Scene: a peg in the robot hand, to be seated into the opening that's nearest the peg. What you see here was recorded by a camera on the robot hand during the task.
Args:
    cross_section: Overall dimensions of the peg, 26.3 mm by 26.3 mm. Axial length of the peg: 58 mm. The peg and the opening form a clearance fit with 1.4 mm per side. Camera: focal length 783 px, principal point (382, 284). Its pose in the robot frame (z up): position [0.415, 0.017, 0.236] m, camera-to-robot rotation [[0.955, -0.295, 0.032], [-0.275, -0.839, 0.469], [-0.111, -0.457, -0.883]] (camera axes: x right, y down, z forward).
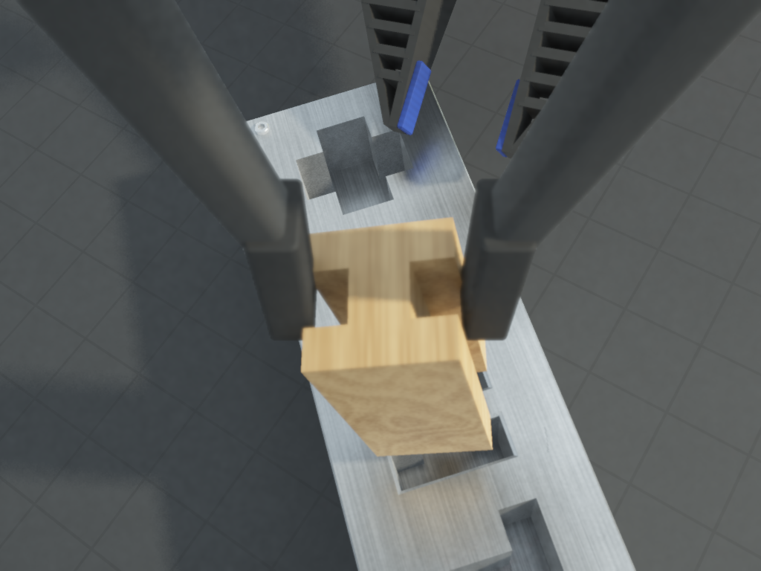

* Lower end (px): (432, 397)
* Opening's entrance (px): (439, 417)
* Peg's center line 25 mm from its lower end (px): (413, 359)
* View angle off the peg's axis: 20°
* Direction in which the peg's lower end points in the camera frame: [0.21, 0.43, 0.88]
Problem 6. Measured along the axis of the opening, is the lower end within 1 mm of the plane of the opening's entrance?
No
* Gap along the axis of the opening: 16 mm
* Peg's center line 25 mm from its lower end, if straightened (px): (425, 357)
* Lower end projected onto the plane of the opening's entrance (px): (435, 418)
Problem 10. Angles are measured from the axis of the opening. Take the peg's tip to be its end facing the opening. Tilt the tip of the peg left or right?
Left
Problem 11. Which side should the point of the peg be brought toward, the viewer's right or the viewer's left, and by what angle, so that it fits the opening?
The viewer's left, 6°
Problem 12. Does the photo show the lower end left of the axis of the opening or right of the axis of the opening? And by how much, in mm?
1 mm left
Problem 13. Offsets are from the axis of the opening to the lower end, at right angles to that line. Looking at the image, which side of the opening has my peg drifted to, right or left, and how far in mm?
Left, 1 mm
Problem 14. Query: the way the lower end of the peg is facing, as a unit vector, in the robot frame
[0.10, -0.01, -0.99]
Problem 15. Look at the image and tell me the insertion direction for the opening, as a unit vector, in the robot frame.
[0.00, 0.00, -1.00]
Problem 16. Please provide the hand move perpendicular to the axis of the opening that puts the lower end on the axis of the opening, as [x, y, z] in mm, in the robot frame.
[0.9, 0.0, 0.0]
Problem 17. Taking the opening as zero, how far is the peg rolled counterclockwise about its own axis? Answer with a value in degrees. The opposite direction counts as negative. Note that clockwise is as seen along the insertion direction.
-16
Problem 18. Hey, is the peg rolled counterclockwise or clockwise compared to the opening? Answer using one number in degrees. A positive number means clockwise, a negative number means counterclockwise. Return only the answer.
16
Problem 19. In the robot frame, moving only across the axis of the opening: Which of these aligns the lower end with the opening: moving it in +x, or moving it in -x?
+x
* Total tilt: 6°
